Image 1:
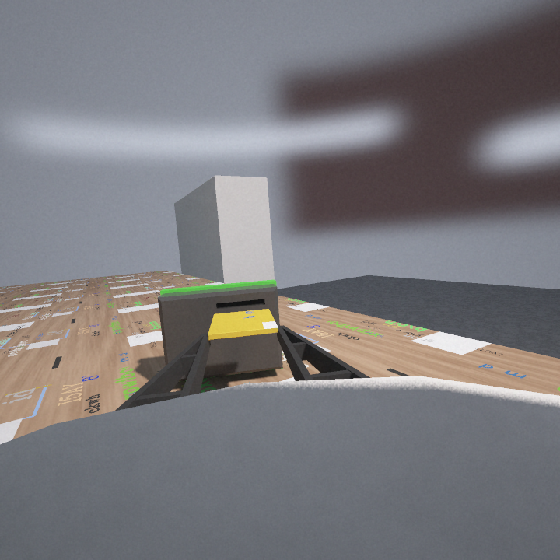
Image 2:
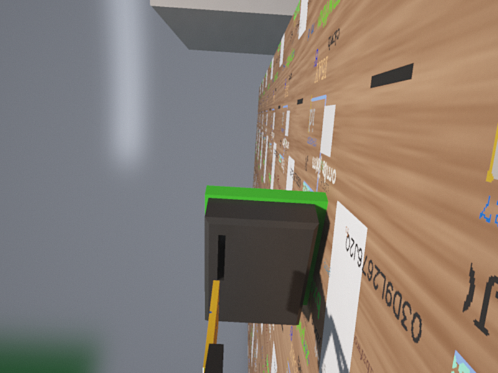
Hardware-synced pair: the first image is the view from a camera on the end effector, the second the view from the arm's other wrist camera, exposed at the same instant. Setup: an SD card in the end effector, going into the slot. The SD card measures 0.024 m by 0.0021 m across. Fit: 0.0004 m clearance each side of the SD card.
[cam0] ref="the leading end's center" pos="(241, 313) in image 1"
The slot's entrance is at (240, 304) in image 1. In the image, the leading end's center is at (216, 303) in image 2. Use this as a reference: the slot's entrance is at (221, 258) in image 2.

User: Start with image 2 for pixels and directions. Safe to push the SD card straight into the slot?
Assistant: Yes. It's lined up and straight, so push it straight in.
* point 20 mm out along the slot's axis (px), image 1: (242, 312)
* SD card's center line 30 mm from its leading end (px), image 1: (243, 332)
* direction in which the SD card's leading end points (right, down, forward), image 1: [-0.14, -0.11, 0.98]
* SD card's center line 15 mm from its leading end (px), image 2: (212, 340)
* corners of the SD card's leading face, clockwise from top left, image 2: (213, 279), (219, 280), (218, 325), (212, 325)
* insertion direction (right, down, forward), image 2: [0.02, -0.52, 0.85]
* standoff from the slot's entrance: 24 mm
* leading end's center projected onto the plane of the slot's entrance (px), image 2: (221, 258)
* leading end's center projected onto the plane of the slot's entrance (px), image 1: (240, 304)
